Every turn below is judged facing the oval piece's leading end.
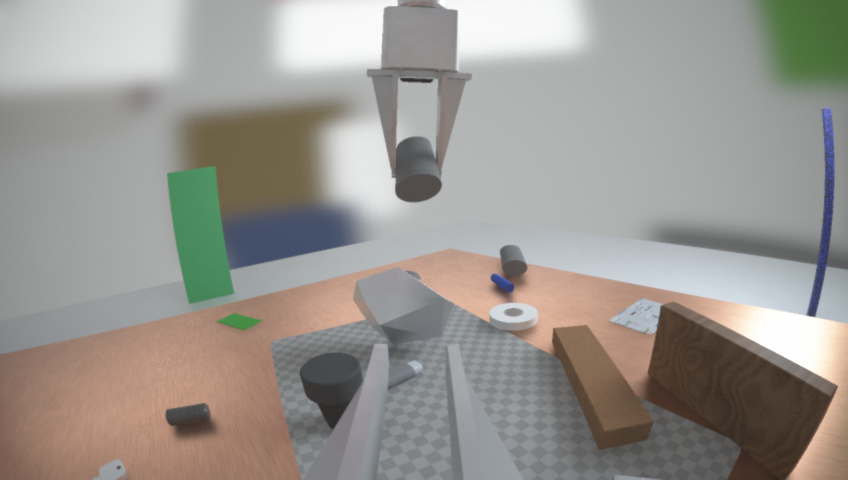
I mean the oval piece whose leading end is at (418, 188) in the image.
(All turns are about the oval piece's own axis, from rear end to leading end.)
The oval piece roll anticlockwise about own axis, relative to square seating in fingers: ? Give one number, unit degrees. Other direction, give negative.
15
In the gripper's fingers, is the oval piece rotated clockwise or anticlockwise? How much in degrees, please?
anticlockwise, 15°
